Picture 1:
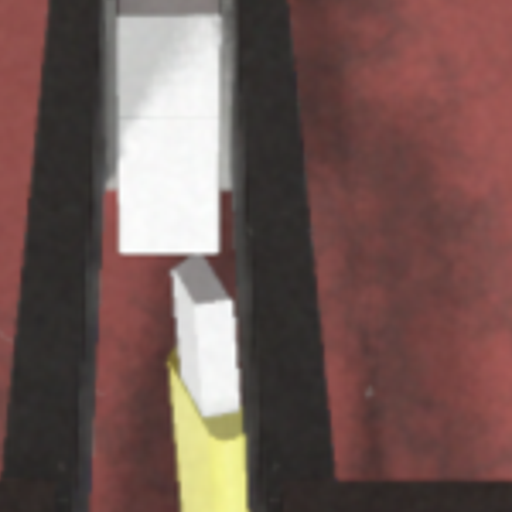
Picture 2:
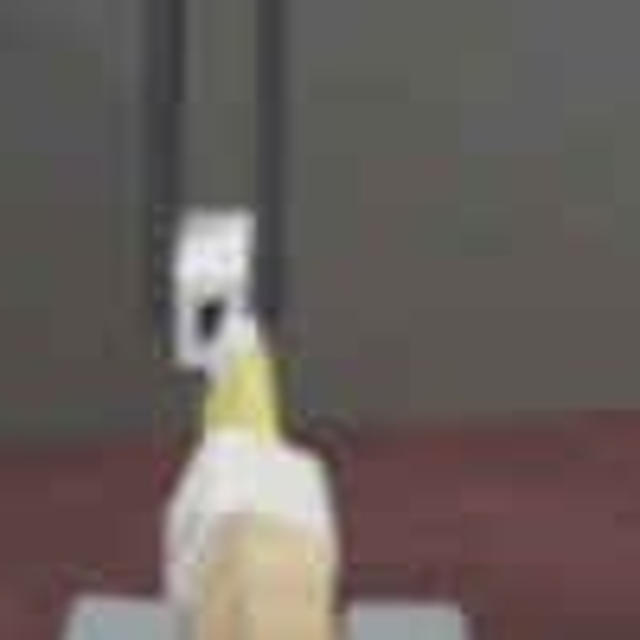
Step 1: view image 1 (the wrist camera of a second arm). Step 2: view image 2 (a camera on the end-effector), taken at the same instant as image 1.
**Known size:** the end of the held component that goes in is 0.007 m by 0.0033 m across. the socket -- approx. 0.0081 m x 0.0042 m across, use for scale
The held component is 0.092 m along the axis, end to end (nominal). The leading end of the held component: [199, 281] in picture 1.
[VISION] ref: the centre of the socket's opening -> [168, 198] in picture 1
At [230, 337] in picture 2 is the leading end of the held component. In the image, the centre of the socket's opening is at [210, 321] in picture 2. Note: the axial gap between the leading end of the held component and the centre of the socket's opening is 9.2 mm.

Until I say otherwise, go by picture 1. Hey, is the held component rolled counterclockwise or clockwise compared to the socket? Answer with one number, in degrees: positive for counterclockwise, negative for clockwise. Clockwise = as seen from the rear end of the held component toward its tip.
-25
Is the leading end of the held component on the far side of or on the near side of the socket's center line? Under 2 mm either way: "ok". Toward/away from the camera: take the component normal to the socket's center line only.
ok
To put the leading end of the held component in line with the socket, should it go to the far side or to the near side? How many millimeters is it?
1 mm to the far side
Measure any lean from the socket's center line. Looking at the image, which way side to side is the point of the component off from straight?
Left
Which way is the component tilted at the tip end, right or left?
Left
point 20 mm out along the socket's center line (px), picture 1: [168, 347]
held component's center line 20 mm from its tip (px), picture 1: [210, 423]
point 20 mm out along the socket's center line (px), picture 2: [204, 380]
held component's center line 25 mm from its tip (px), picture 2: [237, 417]
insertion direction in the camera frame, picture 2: [0.02, -0.33, 0.94]
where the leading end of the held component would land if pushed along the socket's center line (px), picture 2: [232, 312]
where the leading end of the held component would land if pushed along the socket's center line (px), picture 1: [200, 210]
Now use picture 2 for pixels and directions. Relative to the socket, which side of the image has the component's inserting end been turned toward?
Left
